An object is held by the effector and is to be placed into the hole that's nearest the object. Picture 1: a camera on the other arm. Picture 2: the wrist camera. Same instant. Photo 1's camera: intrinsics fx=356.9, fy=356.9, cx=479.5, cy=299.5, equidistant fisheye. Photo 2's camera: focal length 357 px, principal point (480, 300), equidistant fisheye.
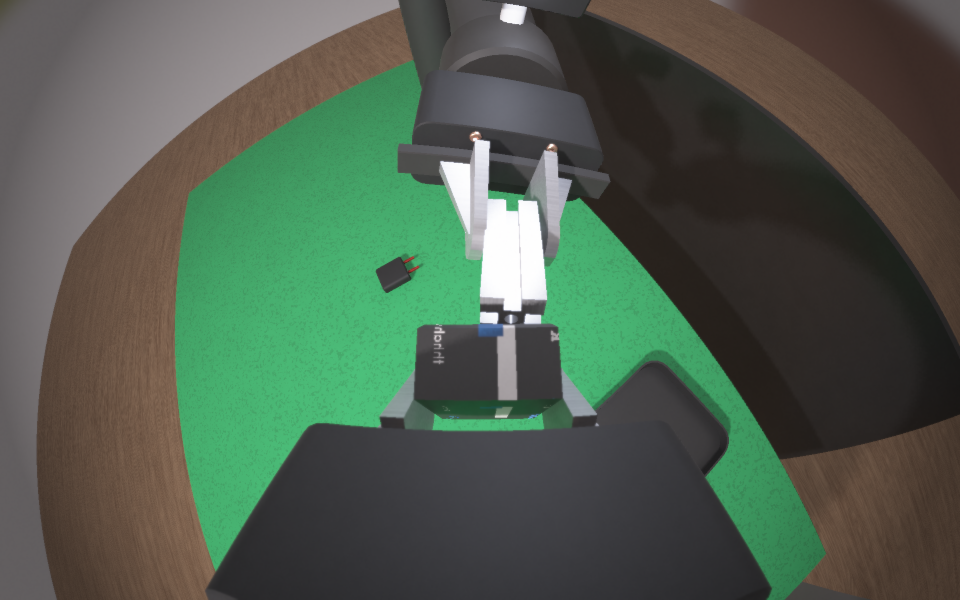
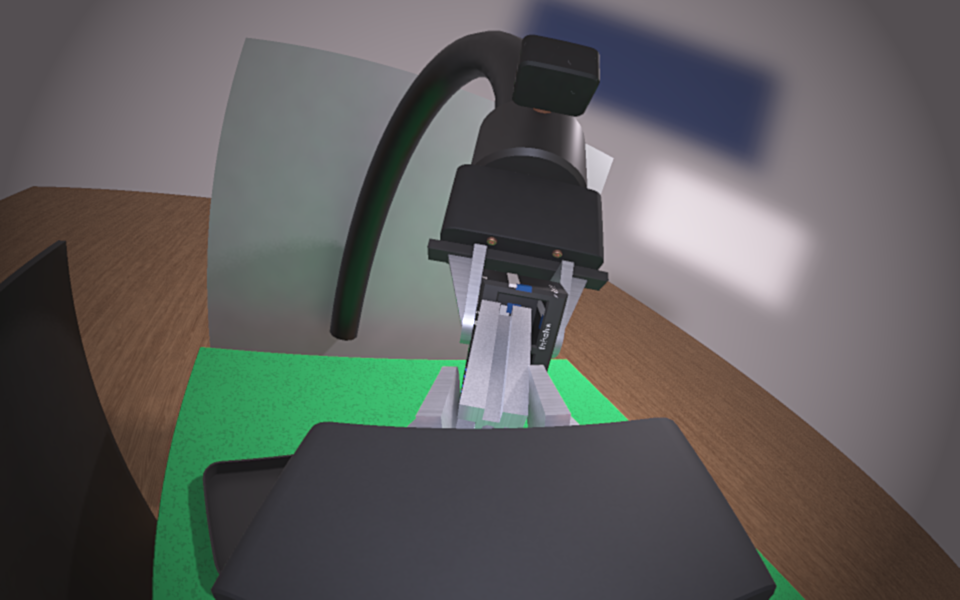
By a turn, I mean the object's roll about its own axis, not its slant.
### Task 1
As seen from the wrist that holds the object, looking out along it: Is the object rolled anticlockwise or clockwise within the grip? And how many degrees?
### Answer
clockwise, 9°

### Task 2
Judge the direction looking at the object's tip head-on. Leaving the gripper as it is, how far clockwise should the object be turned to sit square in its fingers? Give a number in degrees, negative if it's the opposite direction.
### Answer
9
